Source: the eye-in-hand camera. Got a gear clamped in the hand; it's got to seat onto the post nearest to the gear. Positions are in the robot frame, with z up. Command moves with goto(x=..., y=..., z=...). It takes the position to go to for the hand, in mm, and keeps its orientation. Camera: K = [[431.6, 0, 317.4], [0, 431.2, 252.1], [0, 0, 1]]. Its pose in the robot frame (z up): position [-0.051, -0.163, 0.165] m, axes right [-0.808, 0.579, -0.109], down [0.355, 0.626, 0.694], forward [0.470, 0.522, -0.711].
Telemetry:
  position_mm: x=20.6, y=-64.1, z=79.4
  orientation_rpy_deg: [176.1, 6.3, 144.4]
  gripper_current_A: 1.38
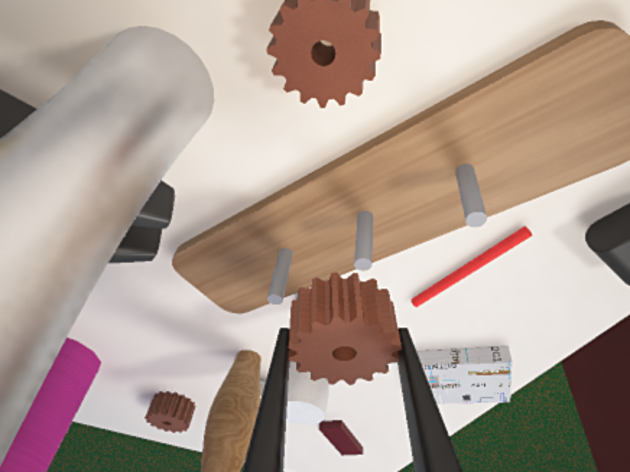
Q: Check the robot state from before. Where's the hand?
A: x=20.6, y=-64.1, z=79.4

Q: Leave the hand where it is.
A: goto(x=20.6, y=-64.1, z=79.4)

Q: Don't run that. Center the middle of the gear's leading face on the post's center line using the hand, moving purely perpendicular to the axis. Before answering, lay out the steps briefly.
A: Now at x=20.6, y=-64.1, z=79.4
Move by x=-3.4, y=7.1, z=0.0
x: 20.6 - 3.4 = 17.2
y: -64.1 + 7.1 = -57.0
z: 79.4 + 0.0 = 79.4
Answer: goto(x=17.2, y=-57.0, z=79.4)
